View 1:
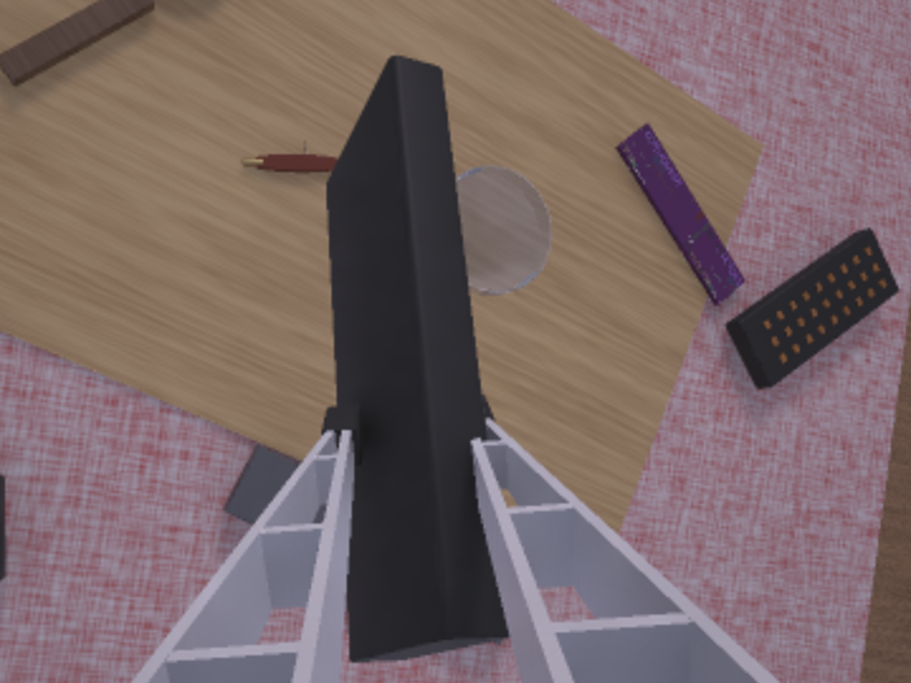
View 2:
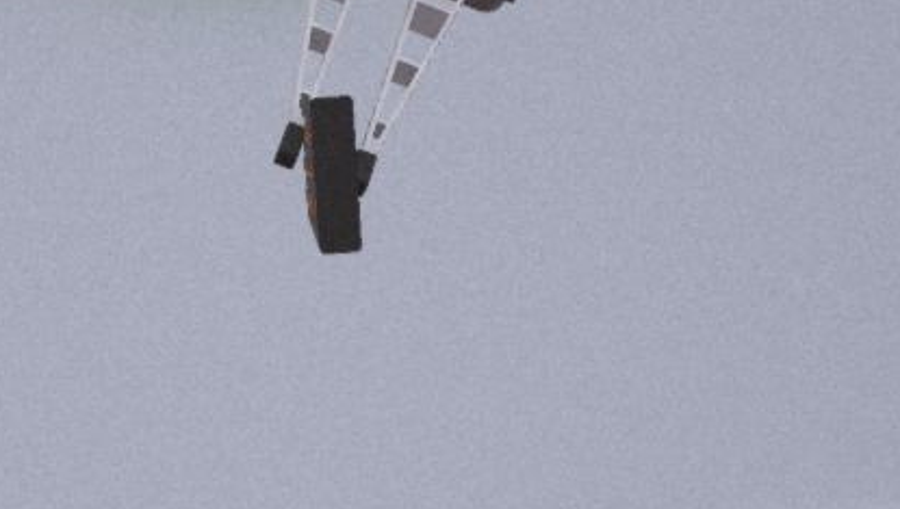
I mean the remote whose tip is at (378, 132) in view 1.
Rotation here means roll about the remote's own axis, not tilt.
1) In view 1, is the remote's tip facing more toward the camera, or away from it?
Away
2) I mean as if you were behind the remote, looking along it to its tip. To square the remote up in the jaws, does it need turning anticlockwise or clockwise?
Anticlockwise
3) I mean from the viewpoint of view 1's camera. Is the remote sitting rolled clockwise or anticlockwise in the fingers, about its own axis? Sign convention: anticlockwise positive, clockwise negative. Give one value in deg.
-25
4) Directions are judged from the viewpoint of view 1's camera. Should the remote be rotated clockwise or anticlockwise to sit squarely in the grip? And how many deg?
Anticlockwise, 25°
